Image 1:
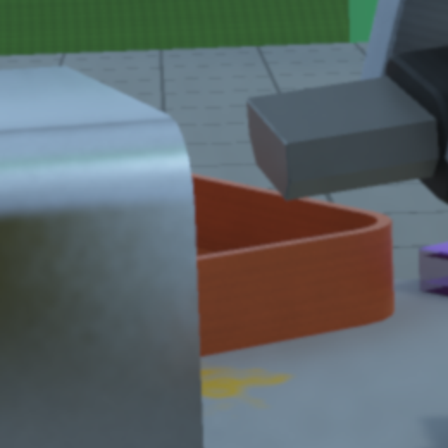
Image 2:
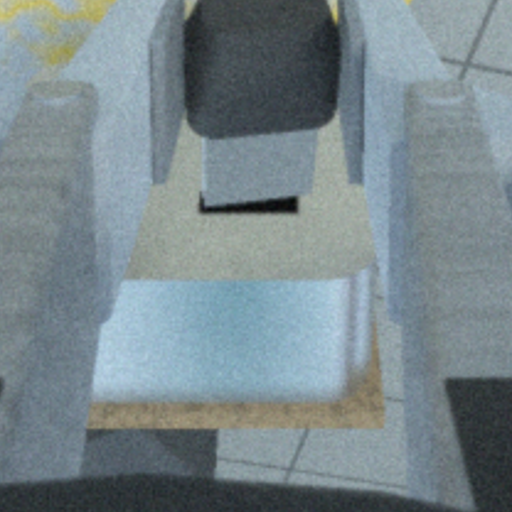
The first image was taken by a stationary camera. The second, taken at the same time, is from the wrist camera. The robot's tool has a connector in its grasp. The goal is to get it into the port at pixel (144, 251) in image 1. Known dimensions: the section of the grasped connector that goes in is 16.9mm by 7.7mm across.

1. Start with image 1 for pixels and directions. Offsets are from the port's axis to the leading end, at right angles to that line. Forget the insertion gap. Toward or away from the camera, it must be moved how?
Away from the camera
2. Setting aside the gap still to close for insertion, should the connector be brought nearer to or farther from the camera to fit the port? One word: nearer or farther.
farther
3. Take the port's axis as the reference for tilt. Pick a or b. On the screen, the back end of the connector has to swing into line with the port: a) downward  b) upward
a
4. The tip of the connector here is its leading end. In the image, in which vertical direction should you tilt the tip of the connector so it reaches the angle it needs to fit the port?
Up
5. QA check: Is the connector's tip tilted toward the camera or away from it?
The tip is tilted 4° away from the camera.
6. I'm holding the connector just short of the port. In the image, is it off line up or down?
up
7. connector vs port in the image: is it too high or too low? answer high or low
high
